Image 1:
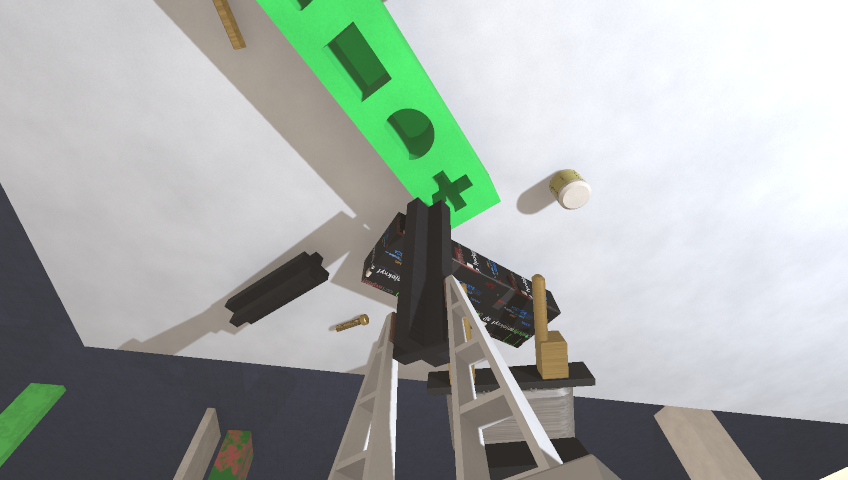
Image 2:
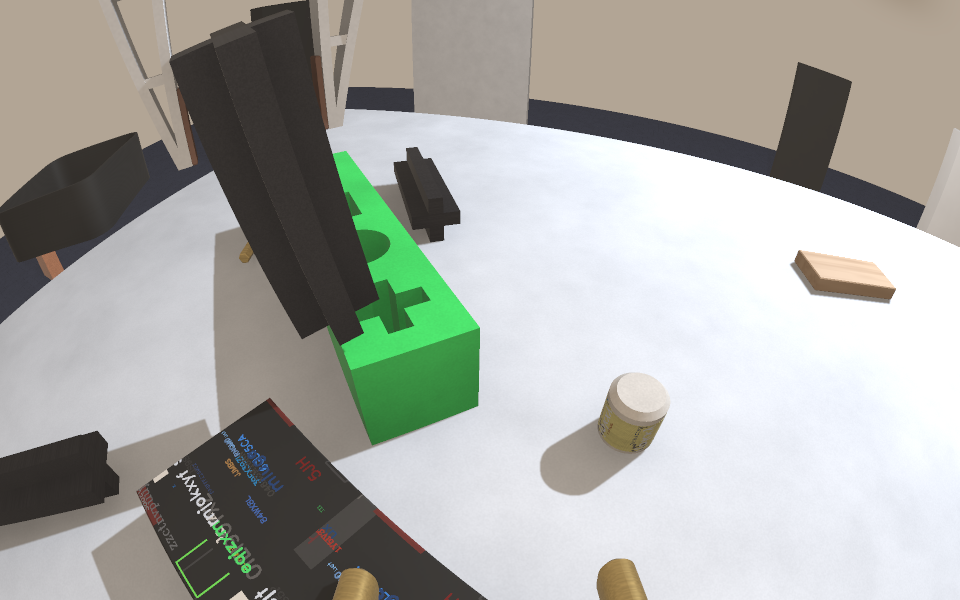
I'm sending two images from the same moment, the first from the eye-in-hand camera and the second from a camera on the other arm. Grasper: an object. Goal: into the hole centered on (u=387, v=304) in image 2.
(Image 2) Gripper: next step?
Tilt the object's back end 8 degrees right and 7 degrees to the far side, pivoting on its tip. Roll it 5 degrees clockwise, as seen from its back end. Move the object 15.8 mm right and 4.9 mm to the far side. Then guide it straight in.
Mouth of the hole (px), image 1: [449, 192]
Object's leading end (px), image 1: [427, 214]
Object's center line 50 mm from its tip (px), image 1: [425, 286]
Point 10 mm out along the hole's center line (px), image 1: [451, 200]
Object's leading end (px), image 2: [336, 311]
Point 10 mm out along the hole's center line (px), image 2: [383, 278]
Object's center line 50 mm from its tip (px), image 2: [275, 166]
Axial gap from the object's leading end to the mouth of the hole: 5.1 mm
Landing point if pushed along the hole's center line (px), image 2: [339, 324]
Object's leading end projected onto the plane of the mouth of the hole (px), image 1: [427, 209]
